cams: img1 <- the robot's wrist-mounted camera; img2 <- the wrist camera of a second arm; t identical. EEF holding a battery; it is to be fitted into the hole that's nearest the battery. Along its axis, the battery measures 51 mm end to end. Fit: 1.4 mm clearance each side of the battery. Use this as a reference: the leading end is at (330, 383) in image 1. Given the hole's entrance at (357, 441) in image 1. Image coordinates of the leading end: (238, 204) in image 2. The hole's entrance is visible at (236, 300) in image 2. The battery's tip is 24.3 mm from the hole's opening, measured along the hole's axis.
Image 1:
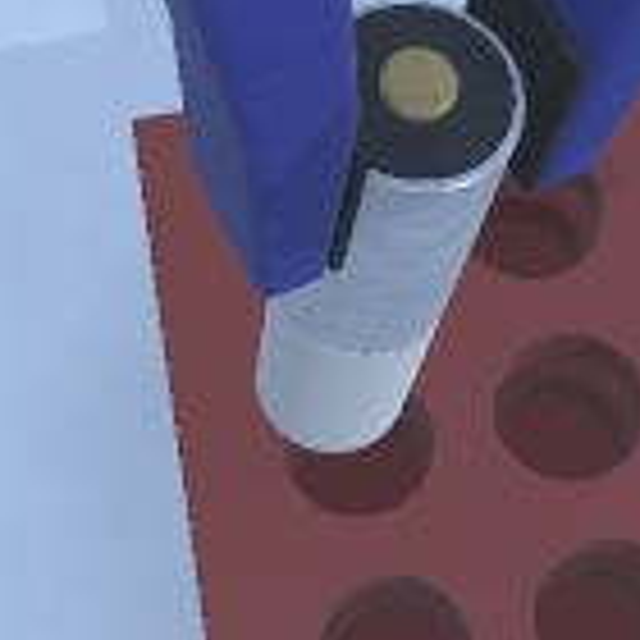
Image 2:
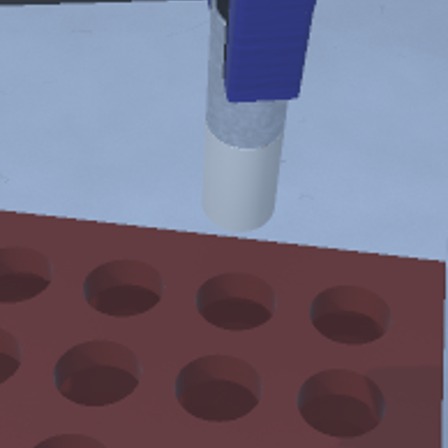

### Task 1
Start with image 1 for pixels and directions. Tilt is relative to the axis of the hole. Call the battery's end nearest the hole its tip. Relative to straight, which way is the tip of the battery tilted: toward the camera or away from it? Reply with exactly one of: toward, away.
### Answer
toward
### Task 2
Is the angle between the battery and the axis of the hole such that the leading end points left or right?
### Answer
left
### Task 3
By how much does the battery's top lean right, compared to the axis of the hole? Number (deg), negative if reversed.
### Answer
9
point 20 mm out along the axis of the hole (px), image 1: (353, 388)
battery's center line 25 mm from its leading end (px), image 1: (365, 265)
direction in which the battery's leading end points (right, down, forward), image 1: [-0.10, 0.30, 0.95]
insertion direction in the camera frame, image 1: [0.04, 0.22, 0.97]
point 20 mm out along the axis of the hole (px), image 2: (238, 228)
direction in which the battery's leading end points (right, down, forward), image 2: [-0.08, 0.58, 0.81]
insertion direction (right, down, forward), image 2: [-0.04, 0.71, 0.70]
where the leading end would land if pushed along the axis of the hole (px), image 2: (235, 292)
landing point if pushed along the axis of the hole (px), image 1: (338, 448)
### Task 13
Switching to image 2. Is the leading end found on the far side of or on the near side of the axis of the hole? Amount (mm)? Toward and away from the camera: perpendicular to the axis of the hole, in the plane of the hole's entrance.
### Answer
2.3 mm to the far side
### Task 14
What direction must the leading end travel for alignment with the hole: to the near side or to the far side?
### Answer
near side
